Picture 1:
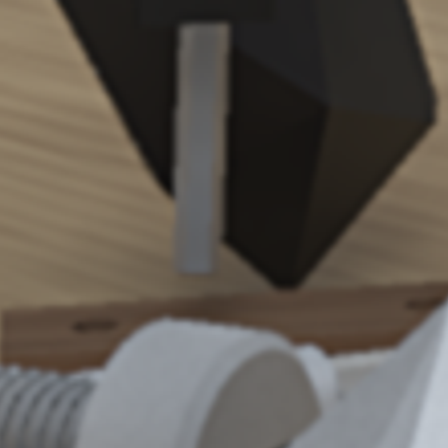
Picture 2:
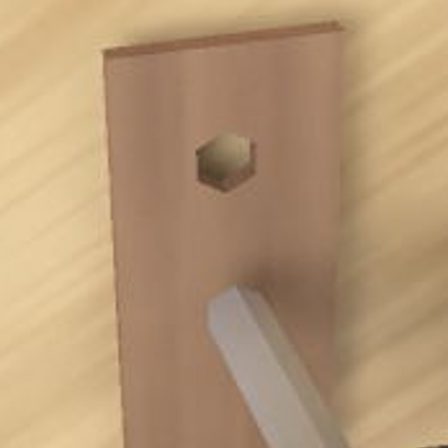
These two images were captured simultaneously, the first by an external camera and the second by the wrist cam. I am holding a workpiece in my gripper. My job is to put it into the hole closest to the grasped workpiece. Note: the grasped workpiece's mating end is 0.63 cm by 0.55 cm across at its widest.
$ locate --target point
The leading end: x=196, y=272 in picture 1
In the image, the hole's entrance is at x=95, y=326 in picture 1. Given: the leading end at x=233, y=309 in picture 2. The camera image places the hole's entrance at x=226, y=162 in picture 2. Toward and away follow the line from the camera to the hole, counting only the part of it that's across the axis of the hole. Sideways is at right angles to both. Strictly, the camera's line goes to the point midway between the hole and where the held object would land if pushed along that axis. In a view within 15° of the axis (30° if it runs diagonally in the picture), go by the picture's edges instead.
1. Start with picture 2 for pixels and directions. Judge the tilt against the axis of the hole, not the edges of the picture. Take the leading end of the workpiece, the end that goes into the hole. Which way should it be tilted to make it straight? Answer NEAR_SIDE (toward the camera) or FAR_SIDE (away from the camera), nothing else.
FAR_SIDE
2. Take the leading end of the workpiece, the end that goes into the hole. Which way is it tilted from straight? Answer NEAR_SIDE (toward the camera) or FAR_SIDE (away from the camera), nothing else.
NEAR_SIDE
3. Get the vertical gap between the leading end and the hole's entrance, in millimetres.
7 mm
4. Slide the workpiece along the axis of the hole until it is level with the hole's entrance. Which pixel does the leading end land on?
x=219, y=277
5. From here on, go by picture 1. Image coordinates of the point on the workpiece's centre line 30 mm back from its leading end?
x=203, y=46
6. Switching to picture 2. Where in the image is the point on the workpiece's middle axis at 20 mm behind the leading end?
x=300, y=430
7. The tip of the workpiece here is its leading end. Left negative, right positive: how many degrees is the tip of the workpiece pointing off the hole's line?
-3°
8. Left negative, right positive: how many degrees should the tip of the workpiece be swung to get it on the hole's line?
3°
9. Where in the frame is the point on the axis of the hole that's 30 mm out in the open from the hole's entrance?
x=307, y=314
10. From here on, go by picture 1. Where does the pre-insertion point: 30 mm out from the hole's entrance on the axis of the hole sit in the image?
x=91, y=102
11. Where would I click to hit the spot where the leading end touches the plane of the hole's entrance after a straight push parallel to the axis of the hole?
x=197, y=321
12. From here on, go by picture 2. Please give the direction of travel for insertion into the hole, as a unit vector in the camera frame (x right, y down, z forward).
[-0.05, -0.48, 0.87]
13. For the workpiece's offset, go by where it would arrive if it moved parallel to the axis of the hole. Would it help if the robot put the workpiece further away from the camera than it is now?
No
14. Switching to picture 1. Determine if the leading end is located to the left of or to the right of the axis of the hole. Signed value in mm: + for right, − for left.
14
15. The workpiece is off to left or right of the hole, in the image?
Right
